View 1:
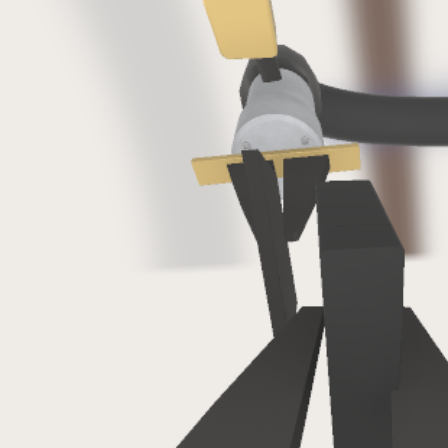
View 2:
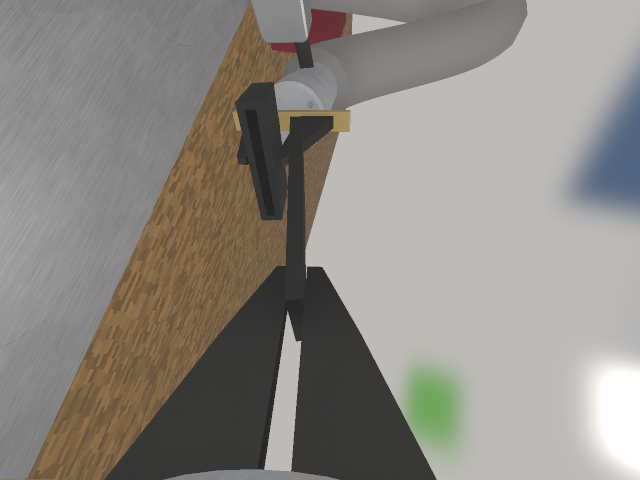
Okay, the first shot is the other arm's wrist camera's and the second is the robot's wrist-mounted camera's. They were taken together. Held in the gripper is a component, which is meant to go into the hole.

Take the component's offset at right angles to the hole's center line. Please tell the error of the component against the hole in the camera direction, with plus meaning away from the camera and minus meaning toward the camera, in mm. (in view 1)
-6.2 mm

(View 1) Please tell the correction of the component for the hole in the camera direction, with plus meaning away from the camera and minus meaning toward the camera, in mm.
+6.2 mm

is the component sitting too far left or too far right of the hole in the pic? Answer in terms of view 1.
too far left

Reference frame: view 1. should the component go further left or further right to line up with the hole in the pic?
further right

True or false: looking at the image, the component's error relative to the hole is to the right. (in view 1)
False

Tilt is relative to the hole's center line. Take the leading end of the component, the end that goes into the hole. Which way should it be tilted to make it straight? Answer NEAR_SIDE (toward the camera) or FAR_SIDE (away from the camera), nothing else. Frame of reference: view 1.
FAR_SIDE
